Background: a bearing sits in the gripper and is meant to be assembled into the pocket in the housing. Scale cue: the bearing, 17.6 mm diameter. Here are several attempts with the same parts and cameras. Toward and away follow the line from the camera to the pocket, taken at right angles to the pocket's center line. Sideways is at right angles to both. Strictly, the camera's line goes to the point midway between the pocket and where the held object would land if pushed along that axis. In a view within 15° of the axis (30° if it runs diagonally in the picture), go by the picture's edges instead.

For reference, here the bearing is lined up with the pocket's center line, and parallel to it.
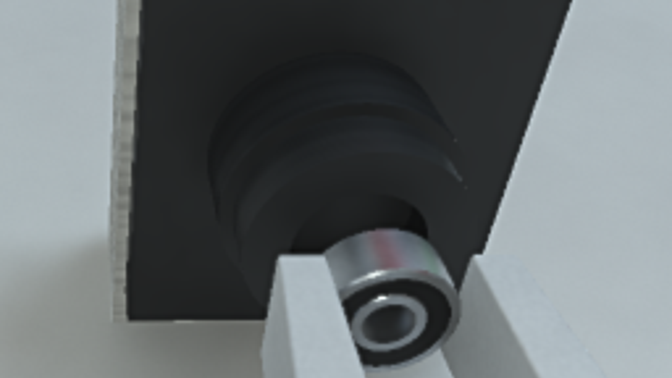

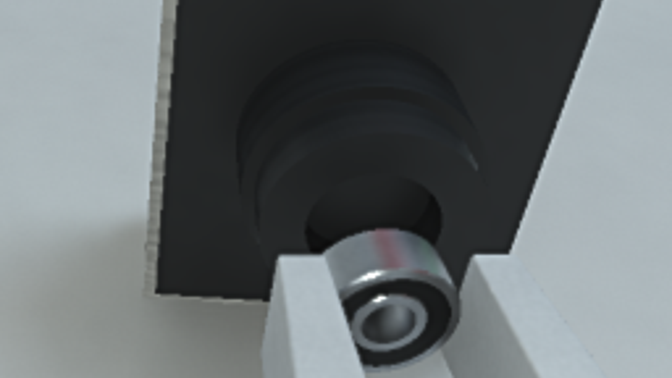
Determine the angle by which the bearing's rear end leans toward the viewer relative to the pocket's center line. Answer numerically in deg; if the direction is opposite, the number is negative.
-2
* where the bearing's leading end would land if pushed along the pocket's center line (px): (358, 228)
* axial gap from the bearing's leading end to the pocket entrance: 10.7 mm

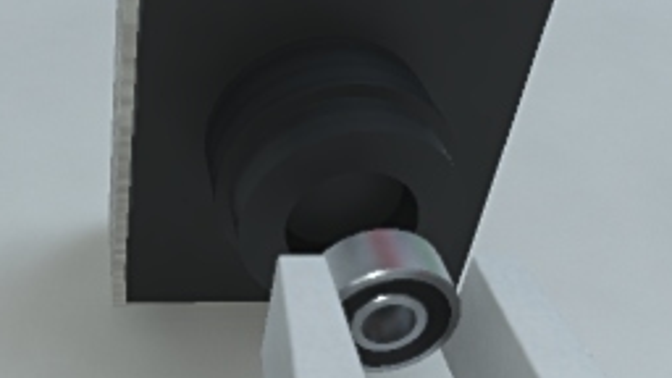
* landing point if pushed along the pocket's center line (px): (350, 227)
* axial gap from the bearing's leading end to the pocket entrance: 10.8 mm

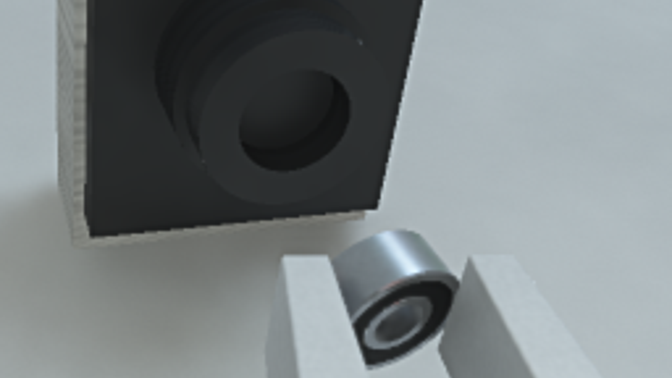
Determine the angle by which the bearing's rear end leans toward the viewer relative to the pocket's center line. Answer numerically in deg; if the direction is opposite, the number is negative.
-11
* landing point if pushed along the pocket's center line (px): (276, 142)
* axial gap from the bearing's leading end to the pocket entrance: 33.7 mm

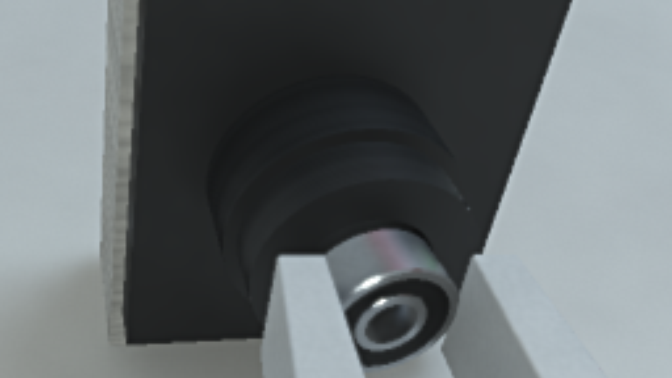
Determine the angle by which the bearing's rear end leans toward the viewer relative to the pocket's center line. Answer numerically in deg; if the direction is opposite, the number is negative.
-3
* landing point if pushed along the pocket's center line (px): (355, 257)
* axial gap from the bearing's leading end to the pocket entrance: 4.7 mm

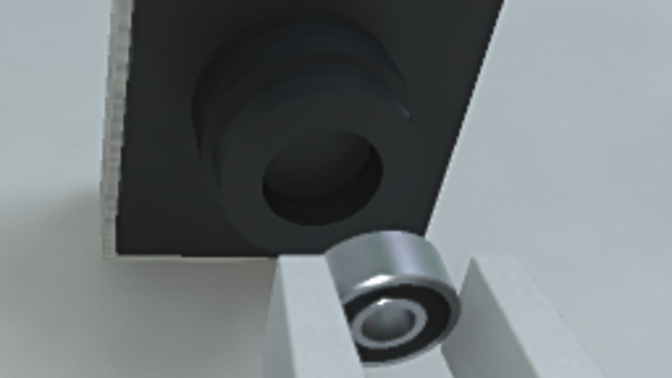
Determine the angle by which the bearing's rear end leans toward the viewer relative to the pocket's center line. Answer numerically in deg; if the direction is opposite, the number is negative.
-5
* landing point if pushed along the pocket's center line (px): (326, 161)
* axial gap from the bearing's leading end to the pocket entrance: 24.9 mm

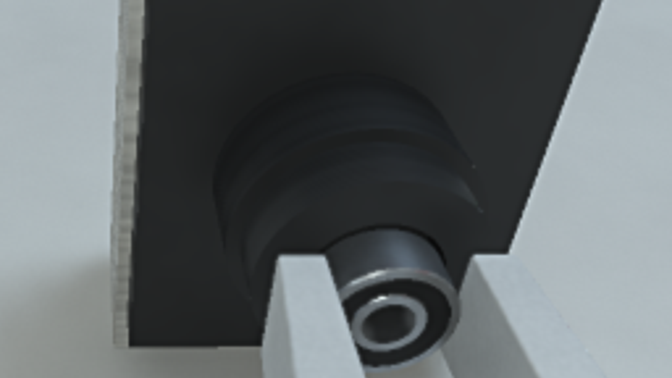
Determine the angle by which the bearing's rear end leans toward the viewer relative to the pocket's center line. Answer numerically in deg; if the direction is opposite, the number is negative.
0
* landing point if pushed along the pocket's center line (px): (372, 282)
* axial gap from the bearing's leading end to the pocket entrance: 0.2 mm

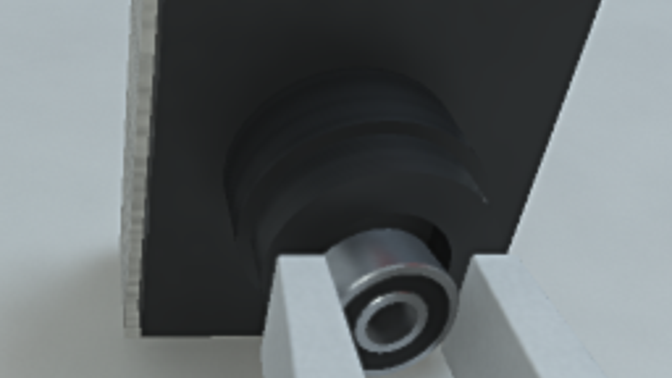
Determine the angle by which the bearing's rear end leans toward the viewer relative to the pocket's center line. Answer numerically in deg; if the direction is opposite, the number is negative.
1
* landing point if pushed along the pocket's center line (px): (359, 266)
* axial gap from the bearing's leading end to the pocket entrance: 3.6 mm
